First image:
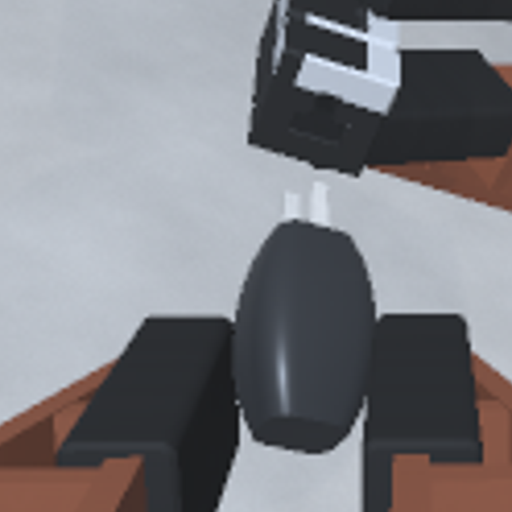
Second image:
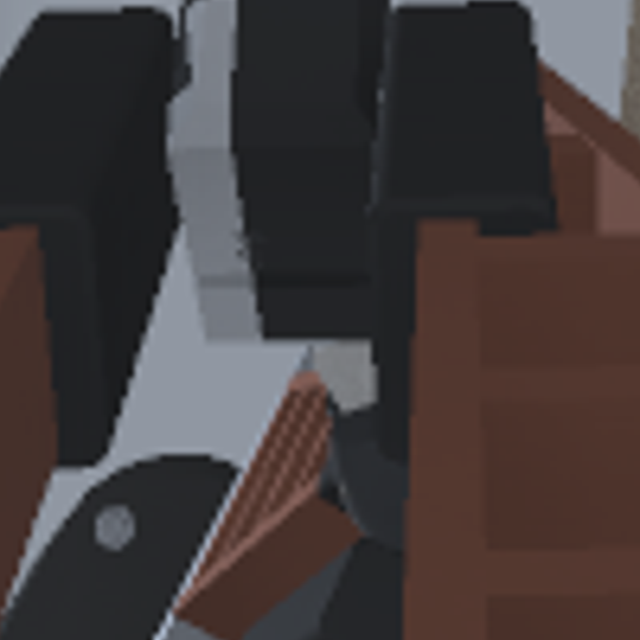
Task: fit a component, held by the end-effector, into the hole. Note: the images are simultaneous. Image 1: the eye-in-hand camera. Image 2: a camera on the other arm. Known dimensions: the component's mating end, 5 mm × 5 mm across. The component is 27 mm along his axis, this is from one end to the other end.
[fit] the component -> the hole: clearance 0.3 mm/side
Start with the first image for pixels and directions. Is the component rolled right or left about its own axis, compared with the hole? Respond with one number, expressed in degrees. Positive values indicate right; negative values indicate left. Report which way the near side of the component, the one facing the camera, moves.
6.5

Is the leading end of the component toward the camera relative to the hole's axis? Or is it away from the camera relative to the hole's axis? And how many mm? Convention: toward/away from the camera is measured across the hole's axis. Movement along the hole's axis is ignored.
Away, 1.7 mm

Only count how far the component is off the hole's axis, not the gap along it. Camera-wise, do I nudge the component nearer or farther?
nearer

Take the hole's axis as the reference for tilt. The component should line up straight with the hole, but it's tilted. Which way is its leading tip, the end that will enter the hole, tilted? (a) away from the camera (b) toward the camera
b

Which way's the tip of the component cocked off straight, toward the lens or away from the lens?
Toward

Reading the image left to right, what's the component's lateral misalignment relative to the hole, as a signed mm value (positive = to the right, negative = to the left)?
-1.0 mm

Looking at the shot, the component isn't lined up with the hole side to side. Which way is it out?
Left
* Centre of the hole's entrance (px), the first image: (322, 117)
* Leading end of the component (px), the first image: (310, 193)
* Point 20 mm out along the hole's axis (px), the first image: (318, 229)
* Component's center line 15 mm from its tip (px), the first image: (305, 320)
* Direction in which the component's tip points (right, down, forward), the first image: [0.00, -0.88, 0.48]
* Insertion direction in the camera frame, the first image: [-0.03, -0.67, 0.74]
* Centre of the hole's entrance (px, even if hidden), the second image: (306, 265)
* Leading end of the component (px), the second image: (343, 349)
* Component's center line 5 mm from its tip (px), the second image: (367, 387)
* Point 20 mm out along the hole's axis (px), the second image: (324, 409)
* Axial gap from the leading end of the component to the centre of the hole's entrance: 12.0 mm
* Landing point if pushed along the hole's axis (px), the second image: (333, 258)
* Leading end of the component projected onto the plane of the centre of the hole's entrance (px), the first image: (313, 129)
